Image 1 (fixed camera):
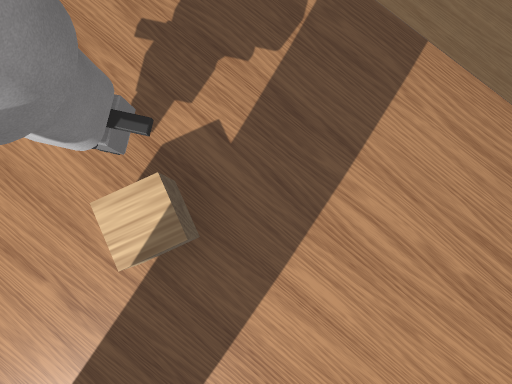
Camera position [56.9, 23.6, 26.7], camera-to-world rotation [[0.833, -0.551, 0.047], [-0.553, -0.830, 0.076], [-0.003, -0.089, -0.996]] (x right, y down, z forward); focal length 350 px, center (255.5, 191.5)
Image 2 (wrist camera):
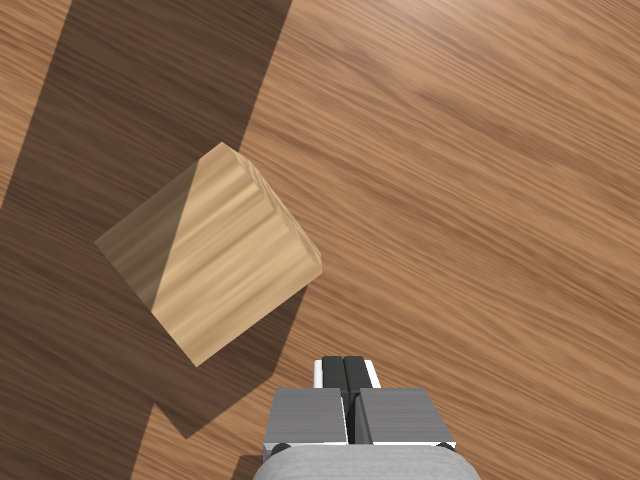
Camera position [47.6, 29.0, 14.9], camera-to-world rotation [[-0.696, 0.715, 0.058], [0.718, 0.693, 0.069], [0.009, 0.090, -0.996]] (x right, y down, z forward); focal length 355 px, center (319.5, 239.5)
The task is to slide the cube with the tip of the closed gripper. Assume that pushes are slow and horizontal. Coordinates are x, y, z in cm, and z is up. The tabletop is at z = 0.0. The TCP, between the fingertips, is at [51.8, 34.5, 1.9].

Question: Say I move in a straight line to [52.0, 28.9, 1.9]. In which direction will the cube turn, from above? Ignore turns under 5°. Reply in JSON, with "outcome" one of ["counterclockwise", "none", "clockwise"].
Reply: {"outcome": "clockwise"}
